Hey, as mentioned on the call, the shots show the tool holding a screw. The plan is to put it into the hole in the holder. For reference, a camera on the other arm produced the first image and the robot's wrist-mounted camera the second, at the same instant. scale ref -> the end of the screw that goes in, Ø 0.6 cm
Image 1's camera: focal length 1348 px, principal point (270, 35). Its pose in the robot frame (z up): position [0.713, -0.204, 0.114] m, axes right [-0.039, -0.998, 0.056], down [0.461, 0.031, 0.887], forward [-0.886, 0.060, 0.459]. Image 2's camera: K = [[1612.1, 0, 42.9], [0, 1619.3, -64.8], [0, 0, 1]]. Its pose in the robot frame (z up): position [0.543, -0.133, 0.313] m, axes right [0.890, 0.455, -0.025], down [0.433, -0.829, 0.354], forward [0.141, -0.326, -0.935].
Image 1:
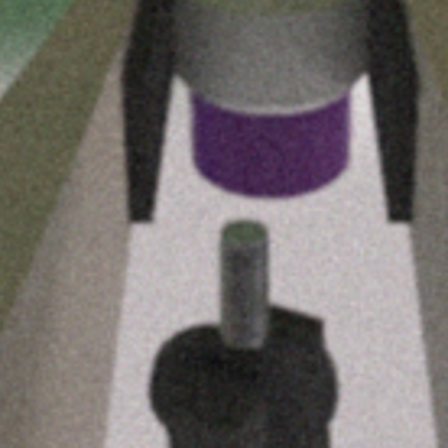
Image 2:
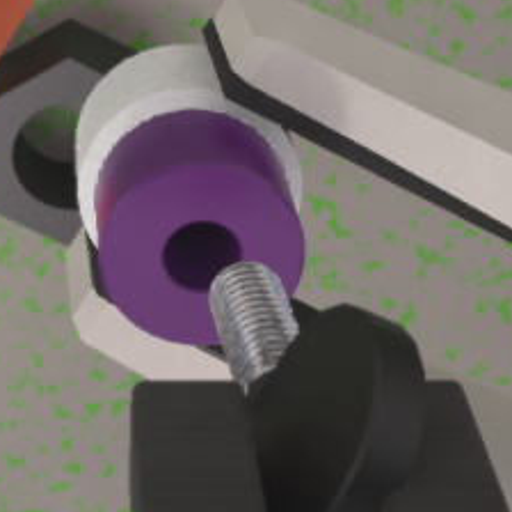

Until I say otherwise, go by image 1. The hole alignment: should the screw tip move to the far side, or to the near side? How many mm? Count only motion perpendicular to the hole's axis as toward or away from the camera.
1.1 mm to the far side
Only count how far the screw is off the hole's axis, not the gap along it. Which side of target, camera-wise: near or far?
Near.
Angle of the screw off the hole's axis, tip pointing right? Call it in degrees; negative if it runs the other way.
1
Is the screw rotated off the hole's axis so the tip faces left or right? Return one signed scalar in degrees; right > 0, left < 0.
1
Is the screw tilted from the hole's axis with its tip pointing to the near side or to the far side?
far side
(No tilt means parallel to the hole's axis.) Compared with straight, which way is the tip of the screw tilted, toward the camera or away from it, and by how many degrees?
Away from the camera, 4°
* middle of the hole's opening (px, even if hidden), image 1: (270, 156)
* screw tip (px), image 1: (244, 231)
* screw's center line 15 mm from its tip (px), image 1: (243, 341)
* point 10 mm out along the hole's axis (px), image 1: (271, 230)
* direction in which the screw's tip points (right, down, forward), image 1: [0.01, -0.92, -0.39]
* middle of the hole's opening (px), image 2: (202, 257)
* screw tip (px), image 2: (244, 292)
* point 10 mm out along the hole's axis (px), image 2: (214, 320)
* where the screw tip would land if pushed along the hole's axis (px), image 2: (231, 235)
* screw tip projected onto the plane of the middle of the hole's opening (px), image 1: (243, 162)
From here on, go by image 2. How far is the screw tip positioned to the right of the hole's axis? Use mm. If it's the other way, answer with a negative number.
2.8
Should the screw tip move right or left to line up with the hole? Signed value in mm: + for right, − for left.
-2.8
